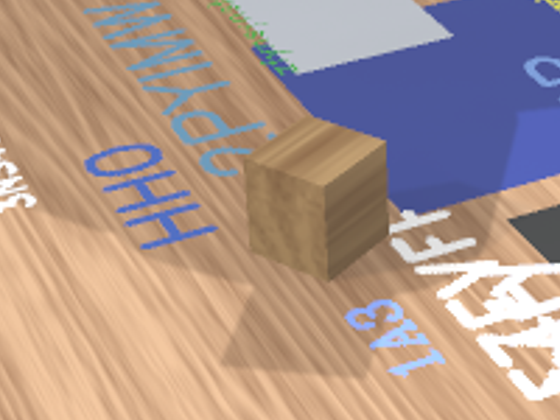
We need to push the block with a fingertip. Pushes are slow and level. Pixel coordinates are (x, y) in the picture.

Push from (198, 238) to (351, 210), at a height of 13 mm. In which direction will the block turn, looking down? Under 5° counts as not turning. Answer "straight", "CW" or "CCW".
CCW
